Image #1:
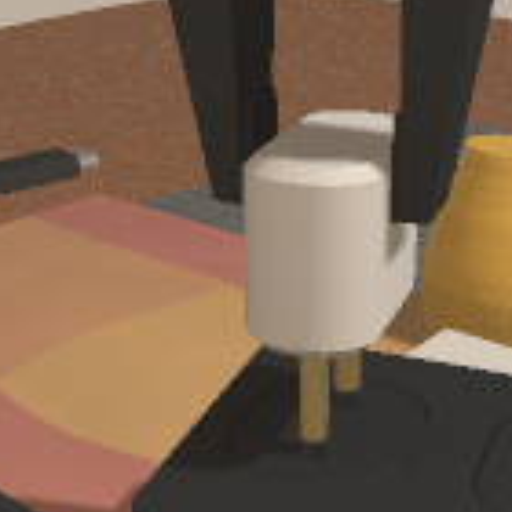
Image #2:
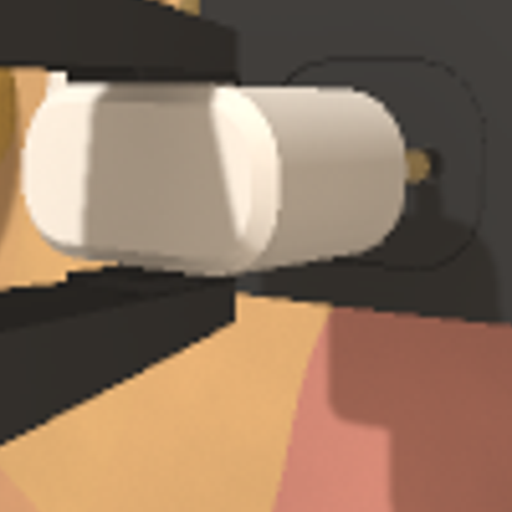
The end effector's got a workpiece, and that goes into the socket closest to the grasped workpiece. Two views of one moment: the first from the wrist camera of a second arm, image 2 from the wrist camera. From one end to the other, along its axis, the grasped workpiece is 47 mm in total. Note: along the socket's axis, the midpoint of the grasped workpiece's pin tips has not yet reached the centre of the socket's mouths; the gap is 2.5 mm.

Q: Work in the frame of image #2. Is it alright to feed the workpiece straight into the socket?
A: Yes. It's lined up and straight, so push it straight in.
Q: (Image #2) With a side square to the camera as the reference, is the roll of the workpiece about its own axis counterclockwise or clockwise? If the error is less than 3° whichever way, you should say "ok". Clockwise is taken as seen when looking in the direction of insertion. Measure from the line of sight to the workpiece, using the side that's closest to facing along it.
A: Clockwise
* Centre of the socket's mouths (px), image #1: (329, 426)
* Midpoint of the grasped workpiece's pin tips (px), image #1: (330, 411)
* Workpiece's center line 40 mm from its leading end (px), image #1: (336, 178)
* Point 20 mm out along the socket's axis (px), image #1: (332, 314)
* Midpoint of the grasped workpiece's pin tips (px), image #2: (357, 163)
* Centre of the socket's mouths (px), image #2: (369, 163)
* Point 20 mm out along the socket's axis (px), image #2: (285, 168)
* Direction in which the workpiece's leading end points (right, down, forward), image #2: [0.55, 0.00, 0.83]
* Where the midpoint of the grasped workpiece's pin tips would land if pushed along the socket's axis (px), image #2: (367, 162)
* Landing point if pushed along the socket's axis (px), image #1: (330, 425)
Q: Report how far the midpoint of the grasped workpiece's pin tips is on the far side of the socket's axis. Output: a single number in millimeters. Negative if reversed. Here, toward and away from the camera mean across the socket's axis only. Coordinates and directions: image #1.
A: 0
